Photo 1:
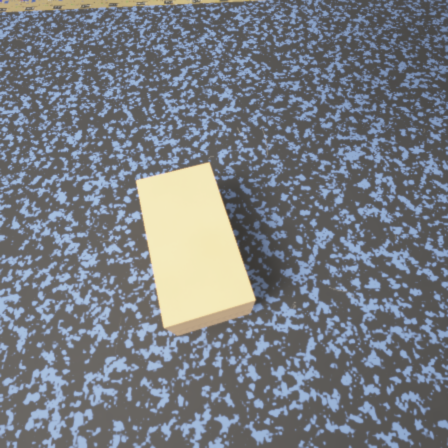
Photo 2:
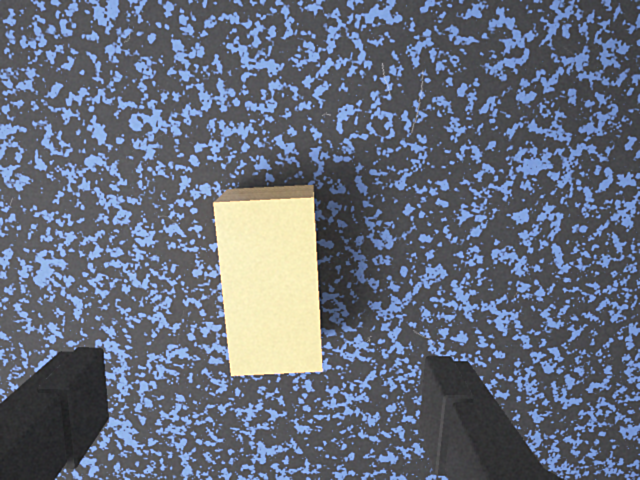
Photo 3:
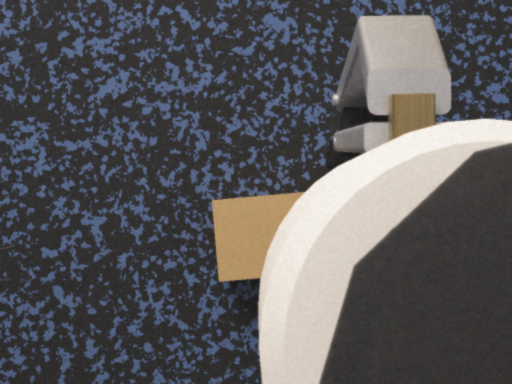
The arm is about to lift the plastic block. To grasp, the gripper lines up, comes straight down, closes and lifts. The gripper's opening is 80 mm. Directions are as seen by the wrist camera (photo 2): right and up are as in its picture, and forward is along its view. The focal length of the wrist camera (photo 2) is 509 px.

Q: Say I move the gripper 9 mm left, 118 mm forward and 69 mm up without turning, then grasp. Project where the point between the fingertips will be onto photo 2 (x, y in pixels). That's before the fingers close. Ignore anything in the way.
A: (272, 176)

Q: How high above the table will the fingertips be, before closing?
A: 28 mm

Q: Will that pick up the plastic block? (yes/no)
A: no
